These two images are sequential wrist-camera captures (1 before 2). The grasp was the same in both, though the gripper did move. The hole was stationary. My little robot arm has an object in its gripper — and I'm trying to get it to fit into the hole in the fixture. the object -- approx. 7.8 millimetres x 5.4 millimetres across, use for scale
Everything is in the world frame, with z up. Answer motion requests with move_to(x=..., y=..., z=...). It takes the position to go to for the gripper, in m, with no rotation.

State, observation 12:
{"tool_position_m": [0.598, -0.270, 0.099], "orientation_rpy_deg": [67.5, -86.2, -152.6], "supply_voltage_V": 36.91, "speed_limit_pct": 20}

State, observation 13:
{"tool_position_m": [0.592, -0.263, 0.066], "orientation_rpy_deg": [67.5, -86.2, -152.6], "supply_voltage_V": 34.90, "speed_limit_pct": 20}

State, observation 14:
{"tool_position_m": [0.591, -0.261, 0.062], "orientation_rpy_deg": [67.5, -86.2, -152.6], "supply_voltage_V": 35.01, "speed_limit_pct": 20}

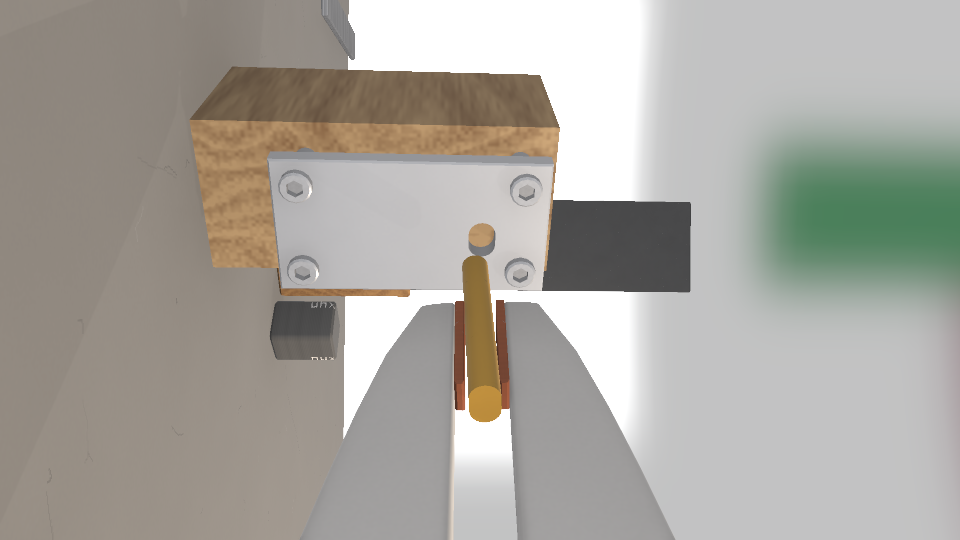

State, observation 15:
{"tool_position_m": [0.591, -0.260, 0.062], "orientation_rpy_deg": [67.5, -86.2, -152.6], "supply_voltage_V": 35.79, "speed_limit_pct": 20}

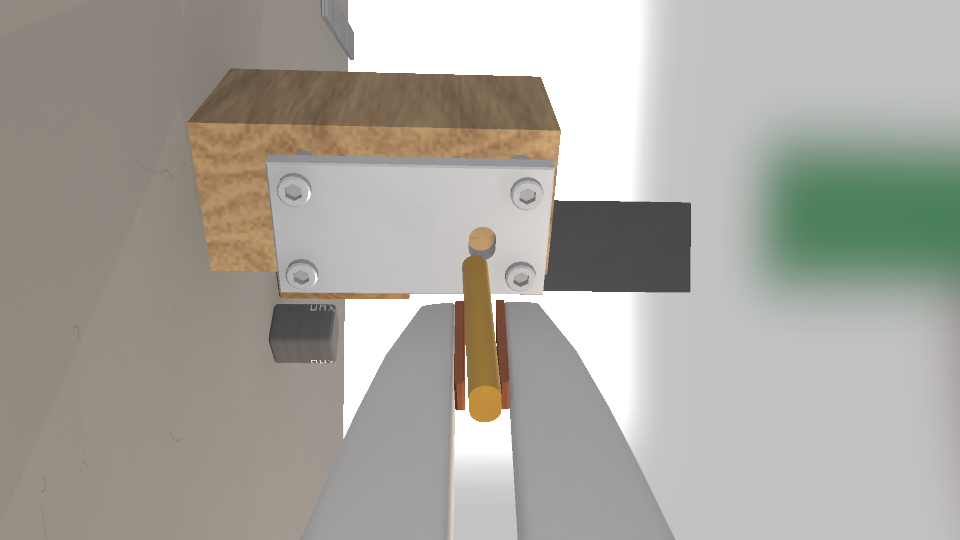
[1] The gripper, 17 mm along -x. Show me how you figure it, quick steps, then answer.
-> Now at [0.591, -0.260, 0.062]
Move by [-0.017, 0.000, 0.000]
x: 0.591 - 0.017 = 0.574
y: -0.260 + 0.000 = -0.260
z: 0.062 + 0.000 = 0.062
So: move_to(x=0.574, y=-0.260, z=0.062)

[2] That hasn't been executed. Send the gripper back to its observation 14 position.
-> move_to(x=0.591, y=-0.261, z=0.062)
